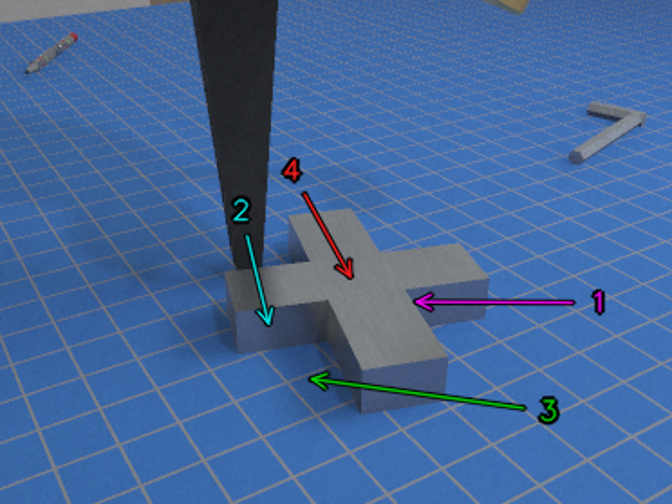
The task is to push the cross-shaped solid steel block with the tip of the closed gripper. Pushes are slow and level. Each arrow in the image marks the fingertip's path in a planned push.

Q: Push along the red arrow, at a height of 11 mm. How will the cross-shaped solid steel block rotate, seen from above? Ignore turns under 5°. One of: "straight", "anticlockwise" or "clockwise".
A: straight
